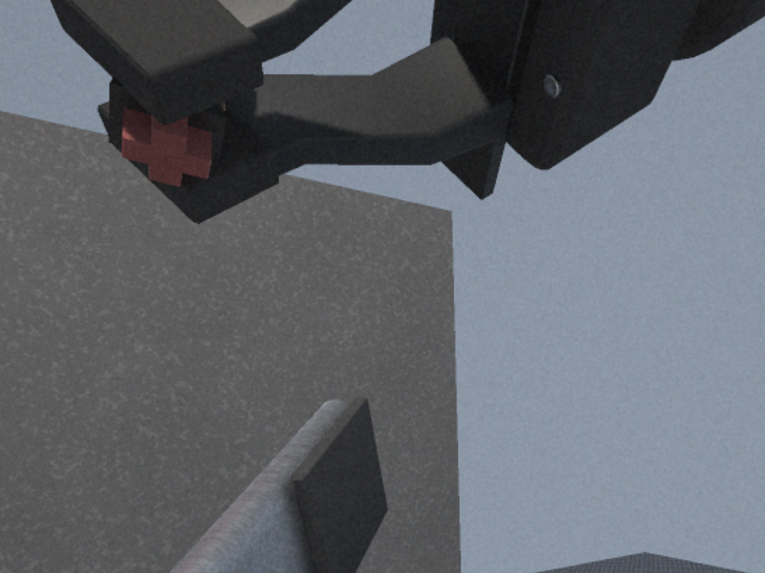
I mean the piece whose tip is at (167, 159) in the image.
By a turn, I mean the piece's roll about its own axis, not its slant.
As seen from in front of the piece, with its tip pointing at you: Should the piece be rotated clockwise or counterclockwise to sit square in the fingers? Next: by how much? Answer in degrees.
16° counterclockwise
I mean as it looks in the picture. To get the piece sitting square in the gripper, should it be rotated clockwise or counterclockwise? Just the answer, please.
Counterclockwise
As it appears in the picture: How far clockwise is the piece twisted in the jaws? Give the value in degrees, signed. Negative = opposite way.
+16
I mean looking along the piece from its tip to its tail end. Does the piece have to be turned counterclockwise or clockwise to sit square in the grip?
Counterclockwise
